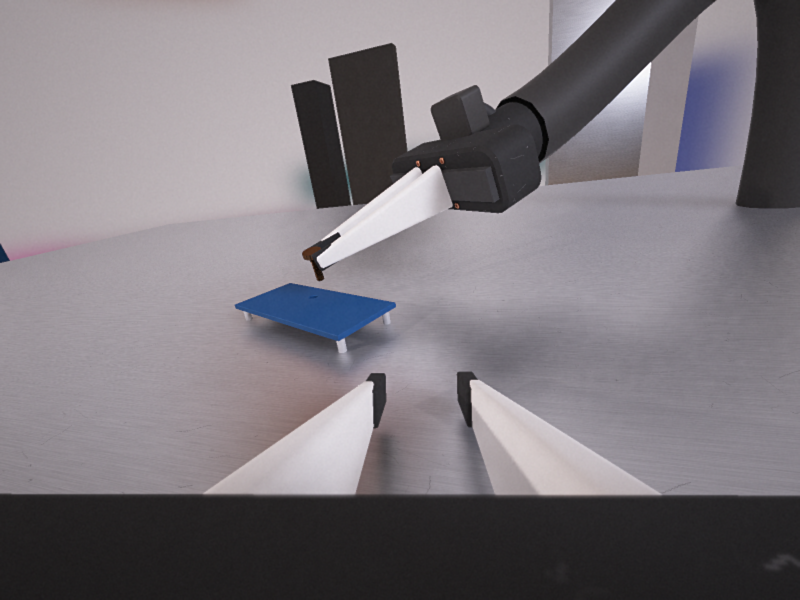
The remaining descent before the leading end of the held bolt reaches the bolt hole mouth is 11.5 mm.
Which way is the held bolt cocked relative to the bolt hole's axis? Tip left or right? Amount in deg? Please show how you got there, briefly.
Tip at (320, 279)
20 mm back along its center line: (313, 256)
If it were straight, that would be at (315, 253)
The difference has a component of 2.4 px left
At about 1.39 px/mm, that's 2.4 / 1.39 = 1.7 mm
Its upper end leans asin(1.7 / 20) = 5° that way, so its tip points right
So: 5° right
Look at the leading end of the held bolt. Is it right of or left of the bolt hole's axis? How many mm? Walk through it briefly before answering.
Tip at (320, 279), bolt hole at (313, 296)
Gap along the axis ≈ 11.5 mm
Pushed straight in, it lands at (323, 293)
Its miss has a component of 10.9 px right
Scale that way ≈ 1.34 px/mm
Offset = 10.9 / 1.34 = 8.1 mm
So: 8.1 mm right
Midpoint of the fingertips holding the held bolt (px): (312, 260)
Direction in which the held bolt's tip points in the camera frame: [0.15, 0.81, 0.56]
